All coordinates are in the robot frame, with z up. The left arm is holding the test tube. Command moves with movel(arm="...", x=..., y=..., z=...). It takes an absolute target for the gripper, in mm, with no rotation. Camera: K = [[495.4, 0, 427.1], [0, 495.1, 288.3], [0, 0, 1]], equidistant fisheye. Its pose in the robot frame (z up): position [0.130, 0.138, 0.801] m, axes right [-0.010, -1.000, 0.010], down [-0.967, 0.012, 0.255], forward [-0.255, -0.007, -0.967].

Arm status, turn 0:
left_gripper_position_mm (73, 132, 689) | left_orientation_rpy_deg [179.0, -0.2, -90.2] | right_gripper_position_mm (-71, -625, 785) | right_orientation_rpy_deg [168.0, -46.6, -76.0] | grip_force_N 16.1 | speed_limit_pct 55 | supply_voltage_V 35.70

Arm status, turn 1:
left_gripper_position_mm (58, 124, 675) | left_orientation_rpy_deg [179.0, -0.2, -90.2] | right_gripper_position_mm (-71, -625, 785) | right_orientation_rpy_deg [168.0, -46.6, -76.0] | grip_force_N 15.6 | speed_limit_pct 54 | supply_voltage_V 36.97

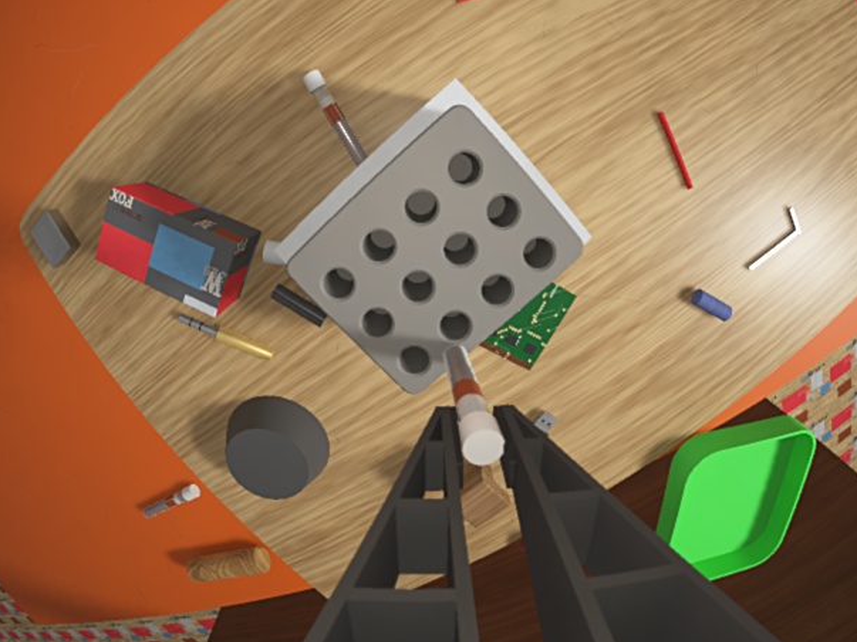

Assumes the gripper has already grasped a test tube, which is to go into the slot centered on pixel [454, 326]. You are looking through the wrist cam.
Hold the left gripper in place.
movel(arm="left", x=58, y=124, z=675)

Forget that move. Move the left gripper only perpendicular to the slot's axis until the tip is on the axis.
movel(arm="left", x=68, y=124, z=675)
